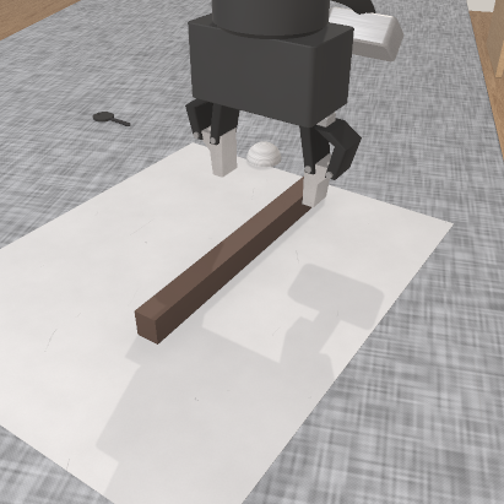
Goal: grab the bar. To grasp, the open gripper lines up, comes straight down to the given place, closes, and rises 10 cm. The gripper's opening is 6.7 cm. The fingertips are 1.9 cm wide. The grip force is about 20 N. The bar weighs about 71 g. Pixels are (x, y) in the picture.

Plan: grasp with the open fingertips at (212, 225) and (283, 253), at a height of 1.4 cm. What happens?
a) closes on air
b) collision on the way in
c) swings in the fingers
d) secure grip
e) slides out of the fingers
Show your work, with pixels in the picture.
Way in: clear.
The fingers overlap it by 0.6 cm from their tips.
Width at the pads: 1.7 cm
Once gripped, the pads press on it head-on.
Weight: about 71 g
Center of mass: (247, 243), 0.0 cm horizontally from the middle of where it's gripped
The pads can hold that.
Answer: d
